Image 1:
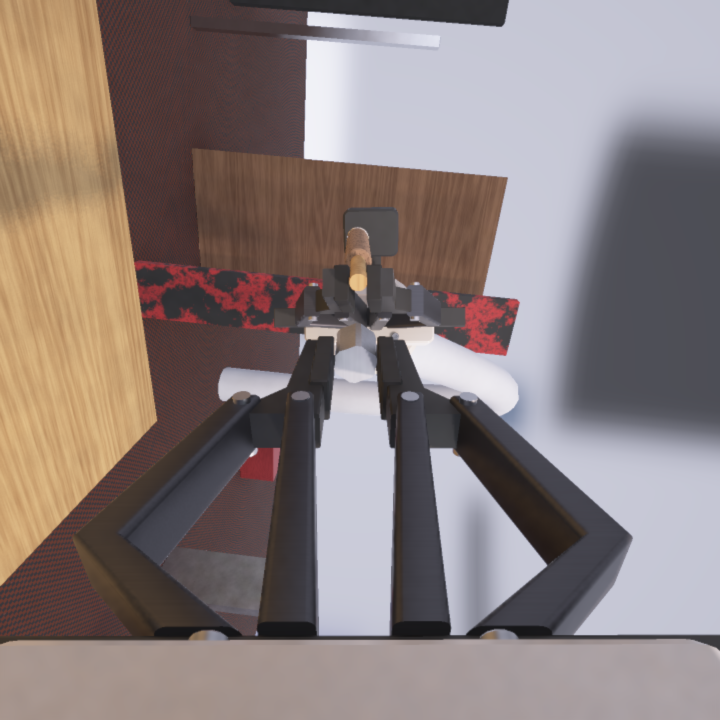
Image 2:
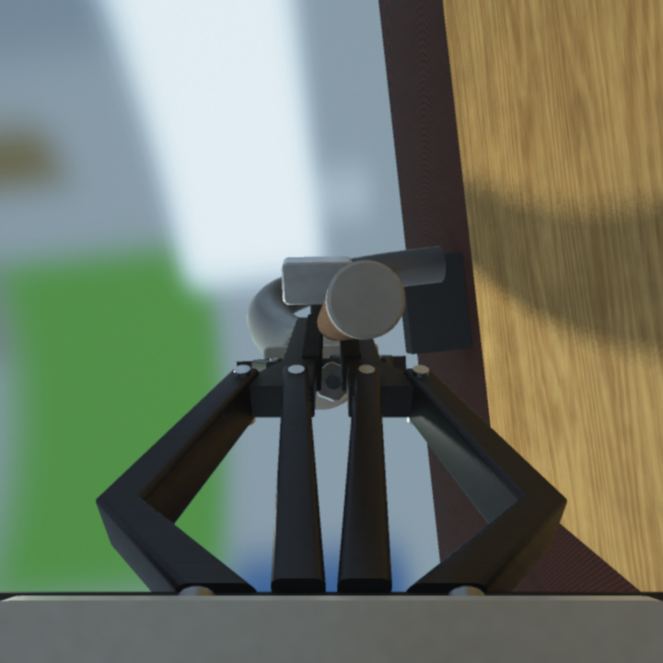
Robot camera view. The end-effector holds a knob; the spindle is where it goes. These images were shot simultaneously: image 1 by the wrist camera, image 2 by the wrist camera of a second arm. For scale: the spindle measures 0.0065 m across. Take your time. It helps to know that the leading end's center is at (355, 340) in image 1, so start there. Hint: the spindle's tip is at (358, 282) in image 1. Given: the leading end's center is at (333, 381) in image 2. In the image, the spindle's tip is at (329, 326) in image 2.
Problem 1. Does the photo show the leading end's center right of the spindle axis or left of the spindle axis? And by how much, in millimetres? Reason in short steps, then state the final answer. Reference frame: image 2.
Leading end at (333, 381), spindle at (329, 326)
Gap along the axis ≈ 1.3 mm
Pushed straight on, it lands at (333, 381)
Its miss has a component of 4.0 px right
Scale that way ≈ 2.44 px/mm
Offset = 4.0 / 2.44 = 1.6 mm
=> right, 1.6 mm
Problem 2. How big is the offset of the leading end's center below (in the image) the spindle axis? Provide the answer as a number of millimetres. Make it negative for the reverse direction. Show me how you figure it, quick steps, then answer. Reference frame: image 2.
Leading end at (333, 381), spindle at (329, 326)
Gap along the axis ≈ 1.3 mm
Pushed straight on, it lands at (333, 381)
Its miss has a component of 54.9 px down in the image
Scale that way ≈ 2.45 px/mm
Offset = 54.9 / 2.45 = 22.4 mm
=> 22.4
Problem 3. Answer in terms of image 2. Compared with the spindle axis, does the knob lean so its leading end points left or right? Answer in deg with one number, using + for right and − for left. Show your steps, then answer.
Leading end at (333, 381)
10 mm back along its center line: (332, 382)
If it were straight, that would be at (332, 379)
The difference has a component of 0.0 px right
At about 2.28 px/mm, that's 0.0 / 2.28 = 0.0 mm
Its back end leans asin(0.0 / 10) = 0° that way
=> 0
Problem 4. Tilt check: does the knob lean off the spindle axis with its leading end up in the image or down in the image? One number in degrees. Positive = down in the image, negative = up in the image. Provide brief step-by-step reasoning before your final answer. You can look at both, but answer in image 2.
Leading end at (333, 381)
10 mm back along its center line: (332, 382)
If it were straight, that would be at (332, 379)
The difference has a component of 3.5 px down in the image
At about 2.29 px/mm, that's 3.5 / 2.29 = 1.5 mm
Its back end leans asin(1.5 / 10) = 9° that way, so its leading end points up in the image
=> -9
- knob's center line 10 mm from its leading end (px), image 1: (355, 355)
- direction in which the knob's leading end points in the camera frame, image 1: [-0.01, -0.56, 0.83]
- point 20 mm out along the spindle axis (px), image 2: (327, 328)
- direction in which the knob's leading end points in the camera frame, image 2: [0.06, -0.18, -0.98]
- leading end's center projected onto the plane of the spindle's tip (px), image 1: (355, 339)
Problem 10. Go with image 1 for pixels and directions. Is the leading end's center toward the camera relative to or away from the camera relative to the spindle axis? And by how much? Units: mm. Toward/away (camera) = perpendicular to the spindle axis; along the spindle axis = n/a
away, 22.5 mm
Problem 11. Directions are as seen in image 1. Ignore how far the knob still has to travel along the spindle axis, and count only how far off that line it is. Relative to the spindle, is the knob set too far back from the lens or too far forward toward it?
Too far back from the lens, 22.5 mm.
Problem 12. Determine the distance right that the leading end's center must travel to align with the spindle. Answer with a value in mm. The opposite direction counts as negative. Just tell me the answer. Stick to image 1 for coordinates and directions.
1.1
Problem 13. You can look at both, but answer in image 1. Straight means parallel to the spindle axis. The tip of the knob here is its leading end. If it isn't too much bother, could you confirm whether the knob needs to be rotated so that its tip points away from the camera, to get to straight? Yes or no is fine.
Yes
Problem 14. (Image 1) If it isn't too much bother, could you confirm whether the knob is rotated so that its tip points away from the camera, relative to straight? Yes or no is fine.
No
